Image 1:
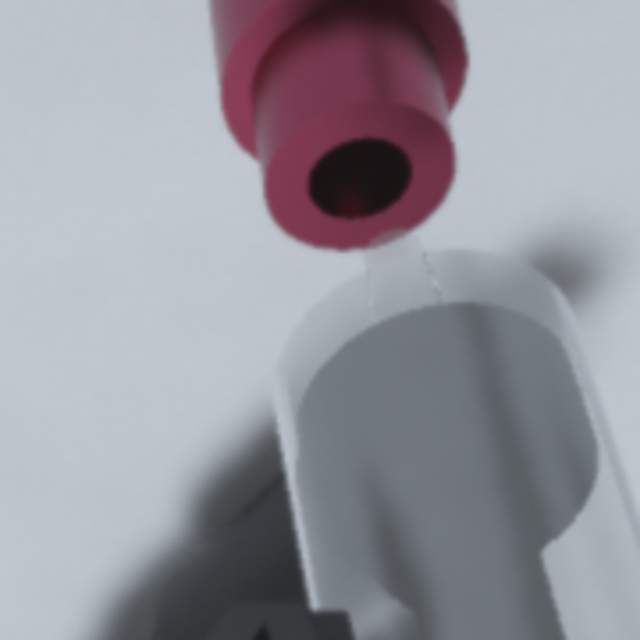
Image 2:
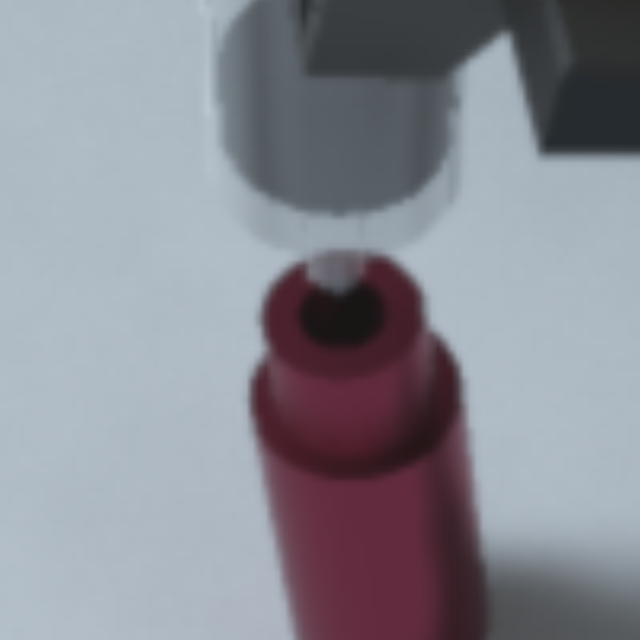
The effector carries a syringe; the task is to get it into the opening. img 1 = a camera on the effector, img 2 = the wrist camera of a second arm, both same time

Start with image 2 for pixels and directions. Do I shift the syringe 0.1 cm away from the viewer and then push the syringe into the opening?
Not yet. Swing the syringe's rear end 6° to the left, pivoting on its leading end. Then make that move, and slide it straight in.
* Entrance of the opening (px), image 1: x=359, y=179
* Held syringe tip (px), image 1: x=393, y=254
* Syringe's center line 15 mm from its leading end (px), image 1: x=435, y=418
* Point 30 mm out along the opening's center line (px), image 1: x=423, y=554
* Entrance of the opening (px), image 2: x=343, y=313
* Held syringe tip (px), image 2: x=334, y=270
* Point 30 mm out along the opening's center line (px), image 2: x=296, y=19
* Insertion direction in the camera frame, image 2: [0.02, 0.47, 0.88]
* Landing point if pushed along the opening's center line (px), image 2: x=344, y=328
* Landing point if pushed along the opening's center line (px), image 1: x=380, y=181
